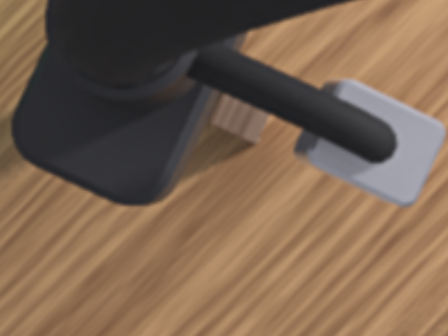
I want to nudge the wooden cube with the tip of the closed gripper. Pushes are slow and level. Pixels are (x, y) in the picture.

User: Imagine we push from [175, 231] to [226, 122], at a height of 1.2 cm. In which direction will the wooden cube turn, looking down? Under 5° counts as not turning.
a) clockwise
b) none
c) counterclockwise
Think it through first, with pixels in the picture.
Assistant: In the picture, it goes mostly up.
The center of mass is at [243, 110].
The push's line passes left of the center of mass.
Pushing up, left of the center of mass, turns it clockwise.
Answer: a
